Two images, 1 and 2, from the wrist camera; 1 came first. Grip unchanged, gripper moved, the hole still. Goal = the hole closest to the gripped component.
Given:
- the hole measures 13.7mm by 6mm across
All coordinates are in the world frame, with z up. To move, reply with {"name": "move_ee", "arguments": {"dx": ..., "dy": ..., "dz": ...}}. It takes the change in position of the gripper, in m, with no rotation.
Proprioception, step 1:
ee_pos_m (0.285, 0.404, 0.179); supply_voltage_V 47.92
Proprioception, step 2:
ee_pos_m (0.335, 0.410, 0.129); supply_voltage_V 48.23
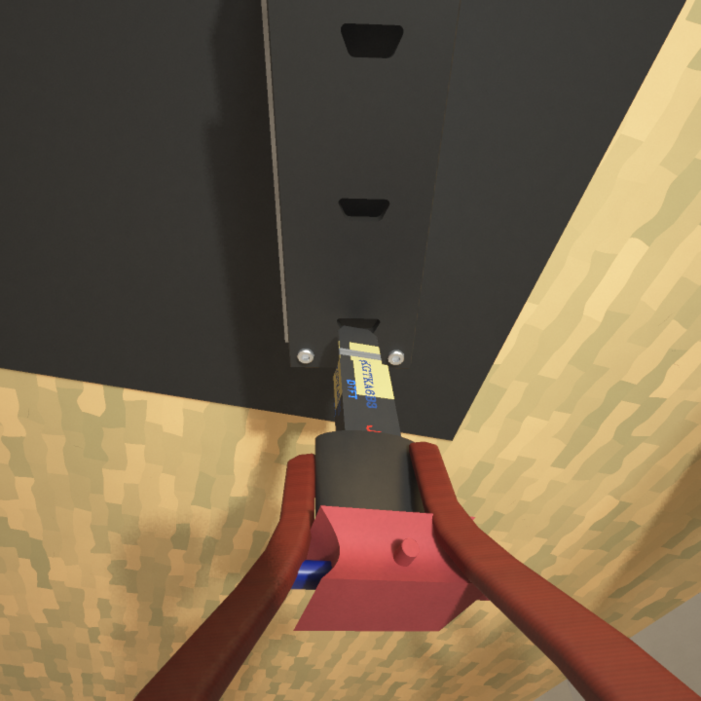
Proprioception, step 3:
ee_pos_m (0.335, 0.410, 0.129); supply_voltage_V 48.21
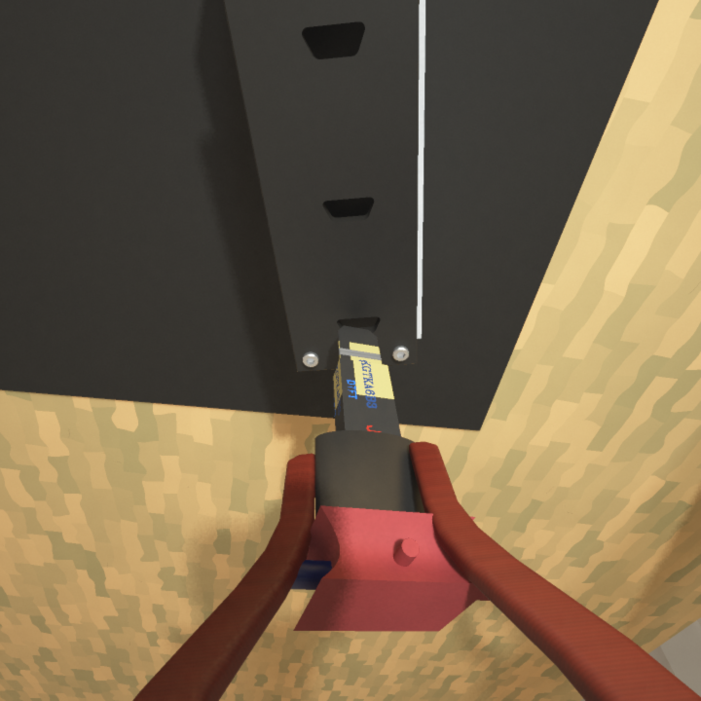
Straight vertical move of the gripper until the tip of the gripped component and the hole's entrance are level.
{"name": "move_ee", "arguments": {"dx": 0.000, "dy": 0.000, "dz": -0.005}}
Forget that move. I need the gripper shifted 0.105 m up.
{"name": "move_ee", "arguments": {"dx": 0.000, "dy": 0.000, "dz": 0.105}}
